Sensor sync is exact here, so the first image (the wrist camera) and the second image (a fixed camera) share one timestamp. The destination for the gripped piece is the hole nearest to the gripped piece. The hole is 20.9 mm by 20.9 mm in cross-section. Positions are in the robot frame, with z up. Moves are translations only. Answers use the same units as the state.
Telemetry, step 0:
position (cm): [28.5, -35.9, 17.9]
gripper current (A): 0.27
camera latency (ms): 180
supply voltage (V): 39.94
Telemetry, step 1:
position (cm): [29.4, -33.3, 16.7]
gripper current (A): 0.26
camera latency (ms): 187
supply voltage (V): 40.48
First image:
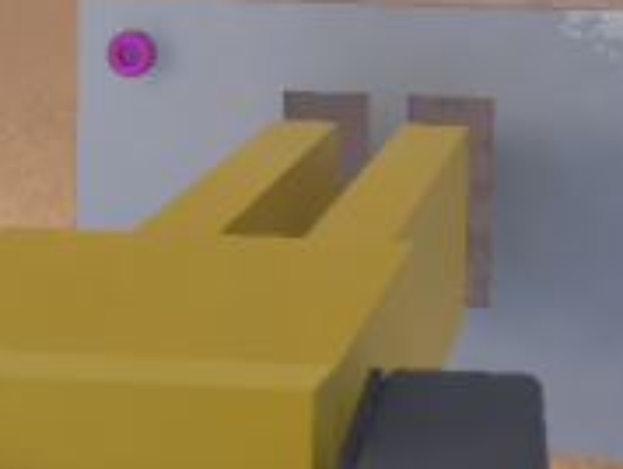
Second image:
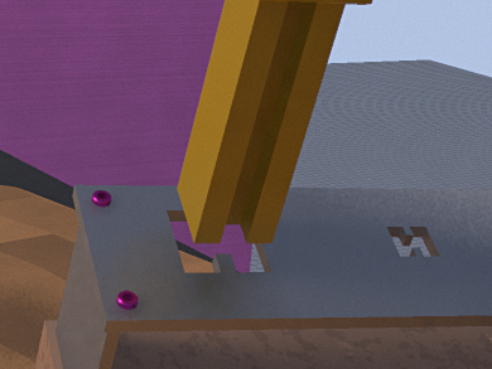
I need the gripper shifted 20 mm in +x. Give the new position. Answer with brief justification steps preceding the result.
Now at [29.4, -33.3, 16.7]
Move by [2.0, 0.0, 0.0]
x: 29.4 + 2.0 = 31.4
y: -33.3 + 0.0 = -33.3
z: 16.7 + 0.0 = 16.7
=> [31.4, -33.3, 16.7]
